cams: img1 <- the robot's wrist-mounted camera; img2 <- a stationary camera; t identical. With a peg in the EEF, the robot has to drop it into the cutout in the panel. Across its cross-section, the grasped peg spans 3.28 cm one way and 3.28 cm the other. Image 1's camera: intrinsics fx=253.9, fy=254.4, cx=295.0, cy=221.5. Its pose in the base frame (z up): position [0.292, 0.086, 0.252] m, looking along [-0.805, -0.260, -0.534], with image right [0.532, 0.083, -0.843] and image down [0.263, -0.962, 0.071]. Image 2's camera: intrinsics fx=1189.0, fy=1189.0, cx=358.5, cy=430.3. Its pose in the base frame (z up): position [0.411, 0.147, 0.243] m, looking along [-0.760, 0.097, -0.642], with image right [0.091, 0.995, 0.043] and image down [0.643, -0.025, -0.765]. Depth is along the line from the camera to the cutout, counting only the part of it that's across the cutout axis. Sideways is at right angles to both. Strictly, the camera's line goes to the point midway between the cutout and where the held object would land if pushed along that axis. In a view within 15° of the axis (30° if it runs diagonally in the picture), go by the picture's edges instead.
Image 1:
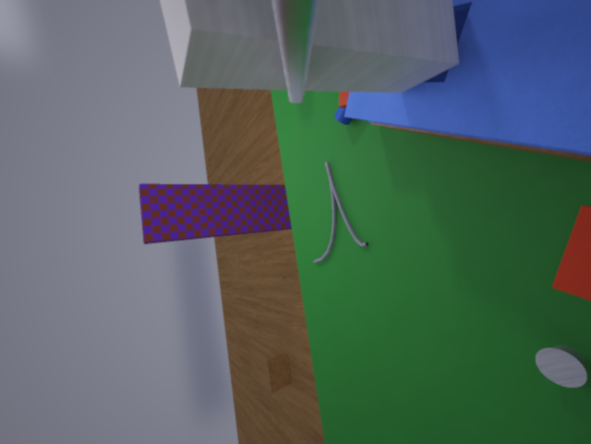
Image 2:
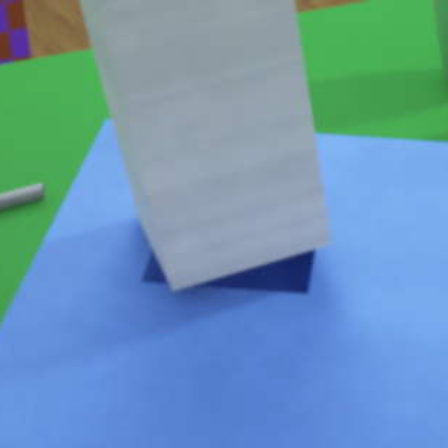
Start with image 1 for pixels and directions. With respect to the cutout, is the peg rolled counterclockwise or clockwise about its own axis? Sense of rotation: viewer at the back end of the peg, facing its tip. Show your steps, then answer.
Across its tip, its midline runs from (419, 14) to (427, 80)
Matched to the cutout, that would run from (431, 7) to (415, 83)
So it's rolled about 24° counterclockwise
=> Counterclockwise
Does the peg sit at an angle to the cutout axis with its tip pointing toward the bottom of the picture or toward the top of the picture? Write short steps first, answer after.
Tip at (423, 47)
50 mm back along its center line: (352, 35)
If it were straight, that would be at (355, 12)
The difference has a component of 21.9 px toward the bottom of the picture
At about 2.99 px/mm, that's 21.9 / 2.99 = 7.3 mm
Its back end leans asin(7.3 / 50) = 8° that way, so its tip points toward the top of the picture
=> Up
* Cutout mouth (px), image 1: (426, 47)
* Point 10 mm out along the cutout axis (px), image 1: (415, 42)
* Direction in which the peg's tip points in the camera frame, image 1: [0.86, -0.22, 0.47]
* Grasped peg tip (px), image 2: (231, 229)
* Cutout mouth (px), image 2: (236, 244)
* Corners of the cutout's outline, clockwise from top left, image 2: (171, 199), (322, 210), (308, 294), (140, 282)
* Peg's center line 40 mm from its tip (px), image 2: (190, 40)
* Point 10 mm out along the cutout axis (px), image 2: (235, 201)
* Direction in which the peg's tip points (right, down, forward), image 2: [0.12, 0.76, 0.63]
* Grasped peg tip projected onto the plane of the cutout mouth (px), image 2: (231, 245)
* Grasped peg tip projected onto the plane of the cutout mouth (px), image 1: (426, 49)
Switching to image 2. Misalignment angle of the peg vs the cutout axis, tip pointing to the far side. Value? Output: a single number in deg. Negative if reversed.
-1
